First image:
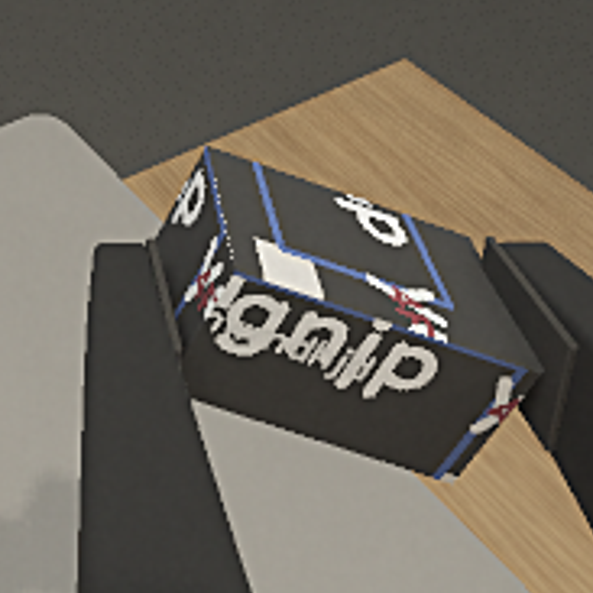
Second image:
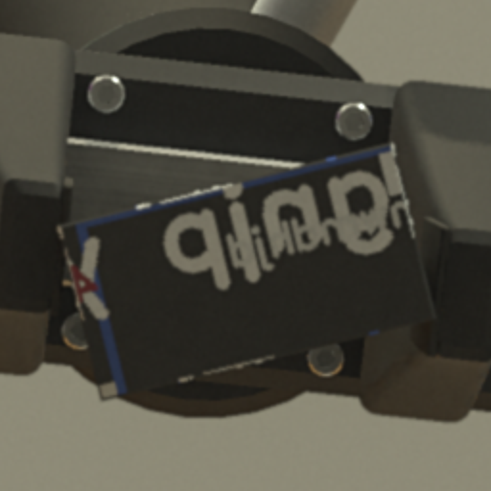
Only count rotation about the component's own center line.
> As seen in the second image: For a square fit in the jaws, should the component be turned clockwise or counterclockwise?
clockwise
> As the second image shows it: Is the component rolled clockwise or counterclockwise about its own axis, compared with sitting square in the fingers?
counterclockwise
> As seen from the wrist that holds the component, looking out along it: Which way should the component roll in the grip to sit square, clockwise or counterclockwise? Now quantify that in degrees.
counterclockwise, 20°
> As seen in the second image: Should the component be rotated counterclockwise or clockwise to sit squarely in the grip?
clockwise
